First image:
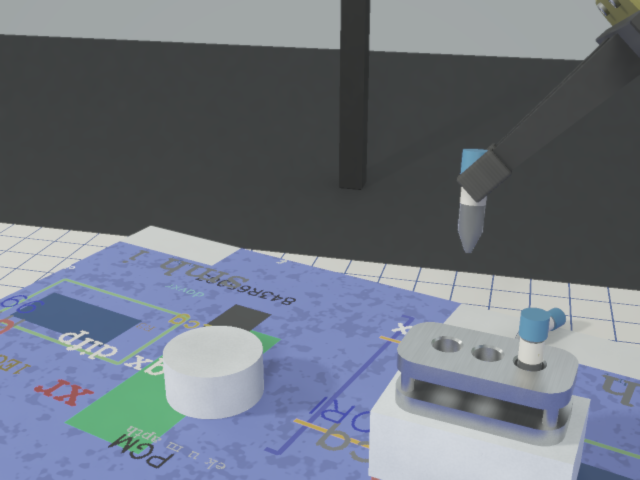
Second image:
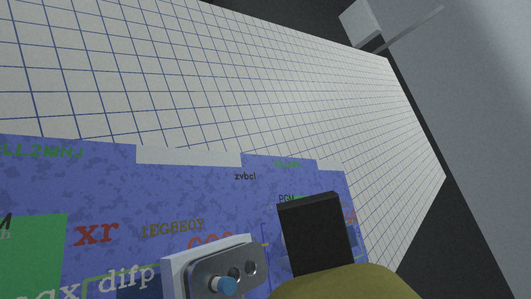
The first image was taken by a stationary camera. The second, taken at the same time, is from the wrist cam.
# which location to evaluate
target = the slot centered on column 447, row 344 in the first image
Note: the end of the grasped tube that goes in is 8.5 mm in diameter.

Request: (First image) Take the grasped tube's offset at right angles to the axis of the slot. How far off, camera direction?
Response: 9.5 mm too close to the camera.
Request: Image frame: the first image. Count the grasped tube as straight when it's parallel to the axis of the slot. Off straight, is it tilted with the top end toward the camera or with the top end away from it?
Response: Top away
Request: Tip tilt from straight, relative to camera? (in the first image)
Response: 11° toward the camera.
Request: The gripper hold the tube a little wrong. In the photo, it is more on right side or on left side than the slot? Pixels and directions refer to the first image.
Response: Right side
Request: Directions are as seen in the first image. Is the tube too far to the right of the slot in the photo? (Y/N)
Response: Y
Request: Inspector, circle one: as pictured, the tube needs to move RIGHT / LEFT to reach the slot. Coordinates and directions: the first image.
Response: Left
